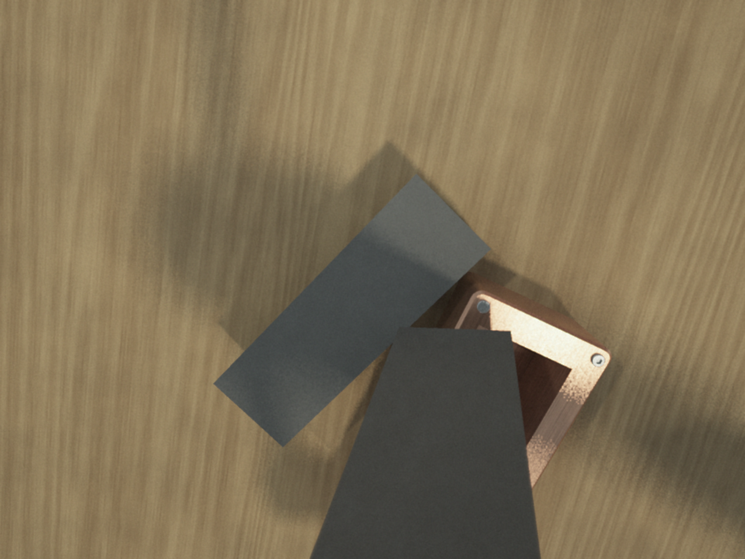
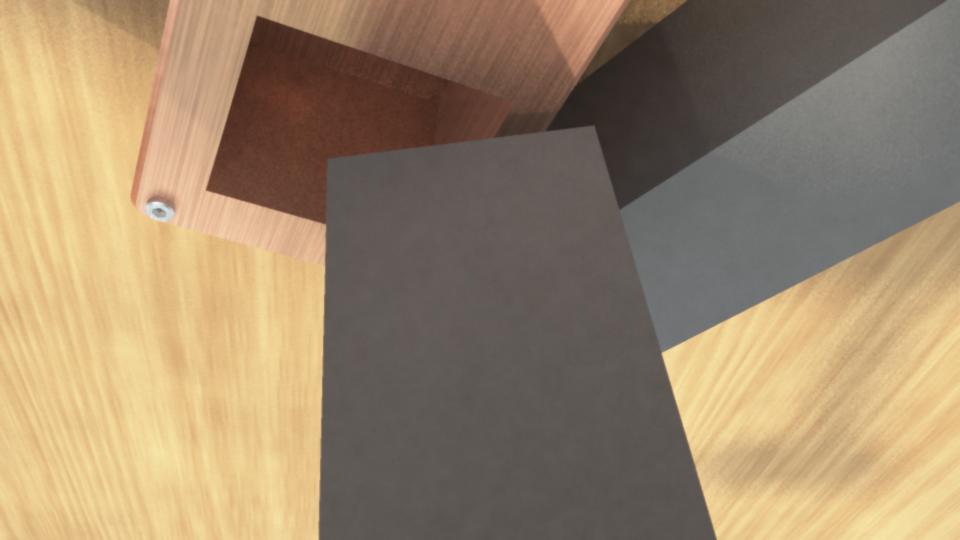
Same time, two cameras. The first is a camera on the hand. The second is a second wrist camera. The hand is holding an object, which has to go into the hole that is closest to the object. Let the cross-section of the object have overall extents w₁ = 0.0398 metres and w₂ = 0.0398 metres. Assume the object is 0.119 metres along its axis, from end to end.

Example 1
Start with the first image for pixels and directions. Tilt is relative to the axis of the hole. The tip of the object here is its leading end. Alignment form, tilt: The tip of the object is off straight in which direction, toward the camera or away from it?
The tip is off straight by 4° toward the camera.
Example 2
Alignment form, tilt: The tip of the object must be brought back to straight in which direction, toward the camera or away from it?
The tip must be brought back 4° away from the camera.
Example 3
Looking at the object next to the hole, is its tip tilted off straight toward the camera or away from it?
Its tip is tilted off toward the camera.
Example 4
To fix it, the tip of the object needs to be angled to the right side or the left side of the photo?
It needs to be angled to the left side.
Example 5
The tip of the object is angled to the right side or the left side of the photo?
It is angled to the right side.
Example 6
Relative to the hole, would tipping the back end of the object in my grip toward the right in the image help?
Yes
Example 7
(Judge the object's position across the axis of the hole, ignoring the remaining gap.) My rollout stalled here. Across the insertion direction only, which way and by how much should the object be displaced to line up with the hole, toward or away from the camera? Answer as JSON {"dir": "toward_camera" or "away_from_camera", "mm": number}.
{"dir": "away_from_camera", "mm": 15}
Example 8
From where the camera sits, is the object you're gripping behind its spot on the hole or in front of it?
In front
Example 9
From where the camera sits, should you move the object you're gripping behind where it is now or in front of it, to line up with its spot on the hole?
Behind
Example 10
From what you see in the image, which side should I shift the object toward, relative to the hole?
The right
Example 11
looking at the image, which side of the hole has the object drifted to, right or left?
left
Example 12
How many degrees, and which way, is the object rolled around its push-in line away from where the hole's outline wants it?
27° counterclockwise.
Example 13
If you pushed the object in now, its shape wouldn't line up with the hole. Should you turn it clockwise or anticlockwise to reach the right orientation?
Turn it clockwise.
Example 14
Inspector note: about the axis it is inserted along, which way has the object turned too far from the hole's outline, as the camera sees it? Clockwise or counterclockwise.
counterclockwise
